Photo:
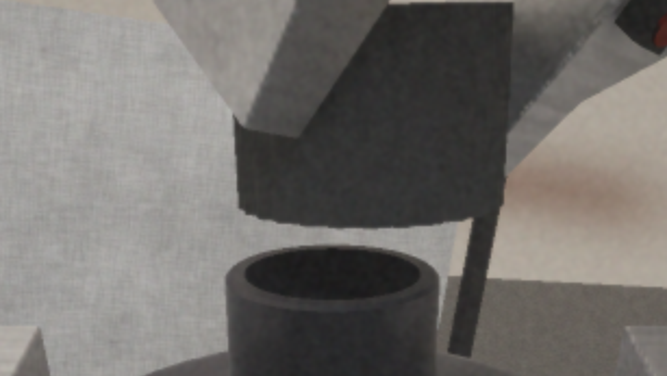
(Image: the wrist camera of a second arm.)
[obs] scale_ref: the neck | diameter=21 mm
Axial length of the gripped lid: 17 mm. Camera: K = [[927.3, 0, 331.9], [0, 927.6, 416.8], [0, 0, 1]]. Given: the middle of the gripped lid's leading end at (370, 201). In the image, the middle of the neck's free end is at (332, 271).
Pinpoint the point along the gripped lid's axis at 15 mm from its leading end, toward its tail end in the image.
(369, 32)

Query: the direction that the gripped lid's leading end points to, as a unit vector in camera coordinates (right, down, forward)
[0.02, 0.92, 0.39]

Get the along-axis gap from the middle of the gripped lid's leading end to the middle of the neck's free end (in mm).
7 mm

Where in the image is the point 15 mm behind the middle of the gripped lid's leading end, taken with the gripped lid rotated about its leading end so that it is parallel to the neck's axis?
(373, 32)

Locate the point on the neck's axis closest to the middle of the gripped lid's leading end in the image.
(332, 205)

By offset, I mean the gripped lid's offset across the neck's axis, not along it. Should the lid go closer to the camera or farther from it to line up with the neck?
Closer

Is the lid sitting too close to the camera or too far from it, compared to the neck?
Too far

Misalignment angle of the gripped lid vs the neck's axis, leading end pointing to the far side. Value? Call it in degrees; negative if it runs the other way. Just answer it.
-2

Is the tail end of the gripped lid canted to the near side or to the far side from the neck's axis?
Far side

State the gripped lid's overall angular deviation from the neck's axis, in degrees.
3°
